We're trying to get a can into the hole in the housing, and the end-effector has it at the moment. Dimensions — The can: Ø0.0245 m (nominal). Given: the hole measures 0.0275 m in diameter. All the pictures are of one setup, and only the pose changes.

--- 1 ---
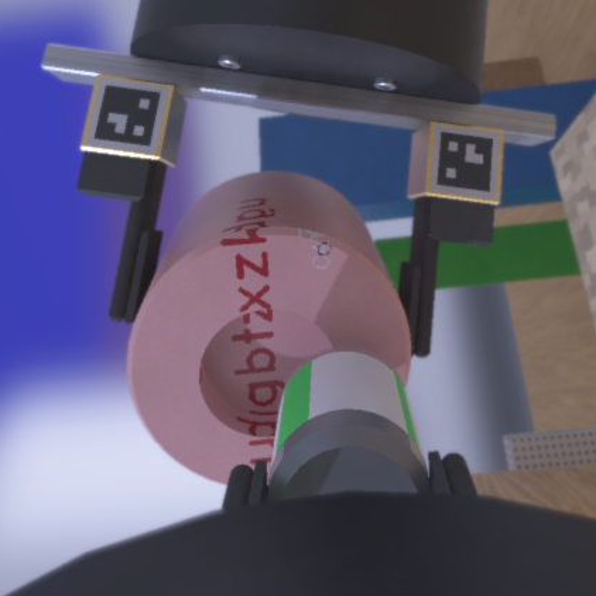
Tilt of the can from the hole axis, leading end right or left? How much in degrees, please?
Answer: 5° right
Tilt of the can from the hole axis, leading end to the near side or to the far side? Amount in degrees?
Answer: 8° to the far side

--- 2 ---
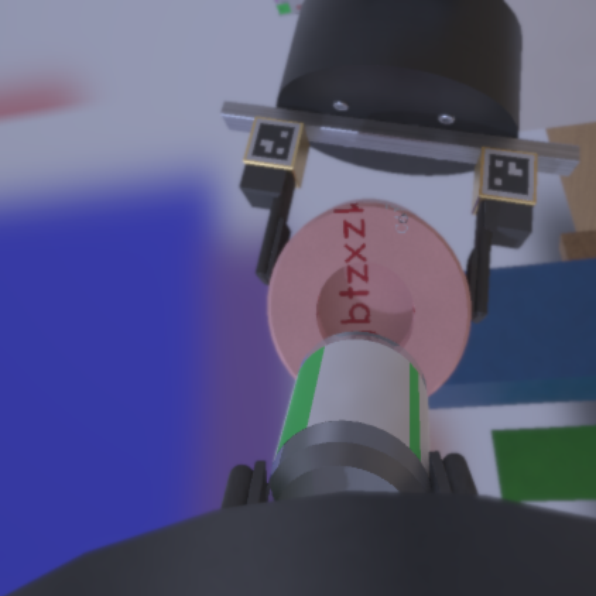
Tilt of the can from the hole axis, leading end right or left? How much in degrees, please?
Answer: 3° right
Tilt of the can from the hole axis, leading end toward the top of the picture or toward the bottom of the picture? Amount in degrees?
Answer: 21° up

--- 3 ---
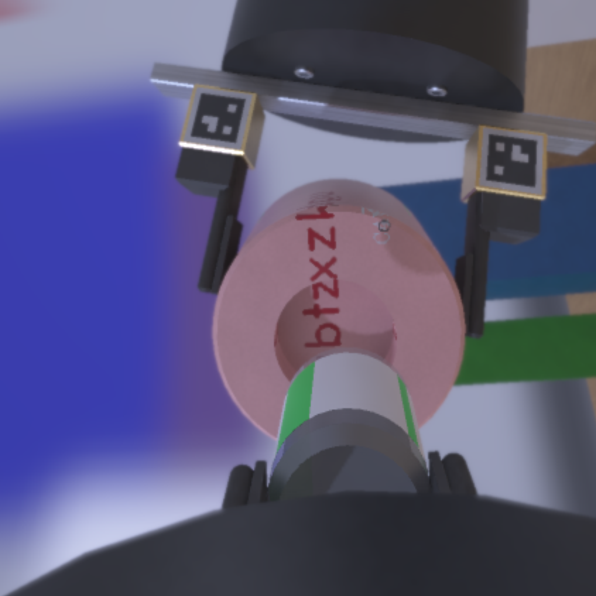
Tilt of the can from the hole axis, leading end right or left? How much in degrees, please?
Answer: 1° right
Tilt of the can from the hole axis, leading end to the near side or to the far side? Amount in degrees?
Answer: 1° to the far side

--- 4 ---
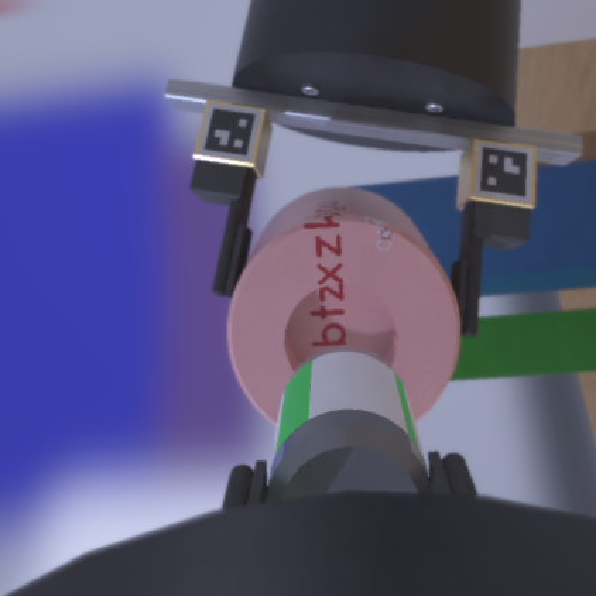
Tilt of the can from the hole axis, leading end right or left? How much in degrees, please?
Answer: 0°
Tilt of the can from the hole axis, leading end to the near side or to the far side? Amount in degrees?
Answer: 0°
